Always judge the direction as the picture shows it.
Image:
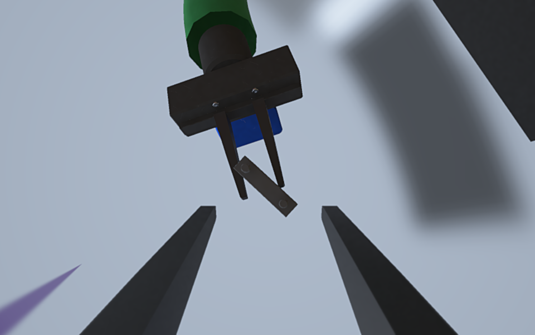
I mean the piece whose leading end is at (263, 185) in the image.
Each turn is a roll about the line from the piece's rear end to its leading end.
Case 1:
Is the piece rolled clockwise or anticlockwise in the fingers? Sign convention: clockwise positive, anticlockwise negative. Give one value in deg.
-29
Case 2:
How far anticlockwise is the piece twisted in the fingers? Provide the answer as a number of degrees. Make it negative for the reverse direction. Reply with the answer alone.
29
